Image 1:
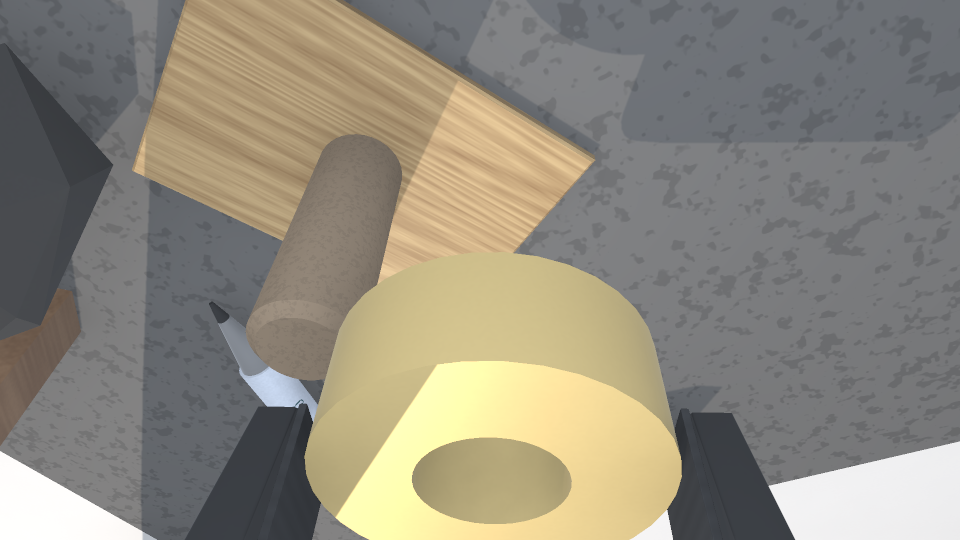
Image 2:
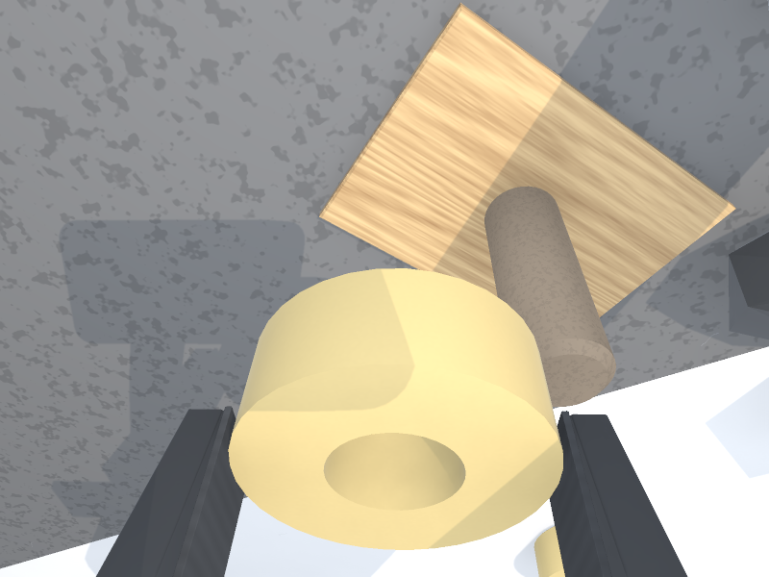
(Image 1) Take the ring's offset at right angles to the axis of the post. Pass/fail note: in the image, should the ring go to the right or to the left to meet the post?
To the left
